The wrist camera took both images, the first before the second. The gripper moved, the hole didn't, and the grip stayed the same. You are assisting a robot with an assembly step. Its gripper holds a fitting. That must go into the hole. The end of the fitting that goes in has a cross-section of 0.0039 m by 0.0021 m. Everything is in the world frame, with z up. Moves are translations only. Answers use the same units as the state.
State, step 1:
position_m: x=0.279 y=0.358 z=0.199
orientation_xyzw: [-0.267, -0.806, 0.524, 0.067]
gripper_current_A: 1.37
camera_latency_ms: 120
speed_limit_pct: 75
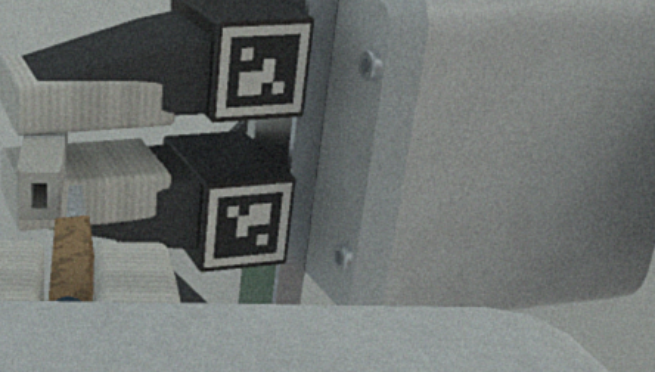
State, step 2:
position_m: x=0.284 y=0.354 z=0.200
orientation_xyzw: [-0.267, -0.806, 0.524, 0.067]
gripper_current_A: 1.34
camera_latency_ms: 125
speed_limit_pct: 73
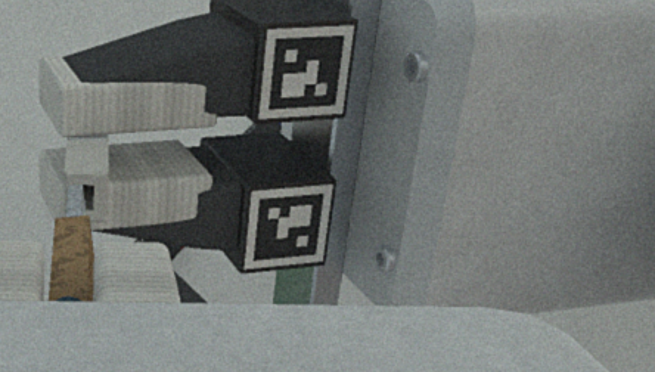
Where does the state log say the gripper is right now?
x=0.284 y=0.354 z=0.200
